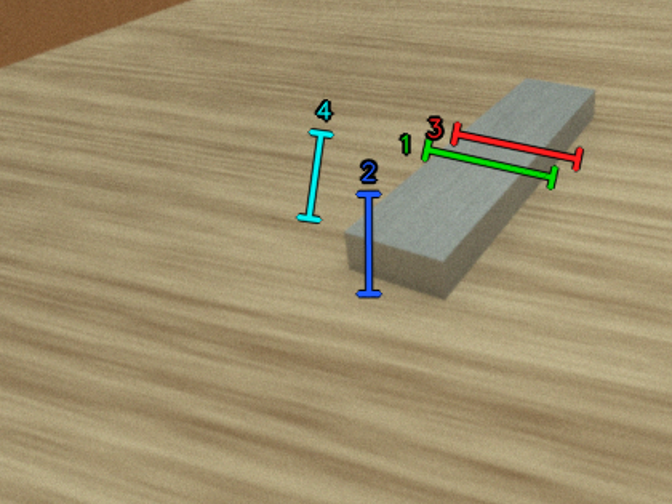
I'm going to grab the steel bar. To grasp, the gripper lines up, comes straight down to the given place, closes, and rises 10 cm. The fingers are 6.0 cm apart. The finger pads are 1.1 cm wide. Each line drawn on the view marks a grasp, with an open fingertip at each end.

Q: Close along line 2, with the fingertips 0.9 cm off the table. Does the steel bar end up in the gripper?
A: No
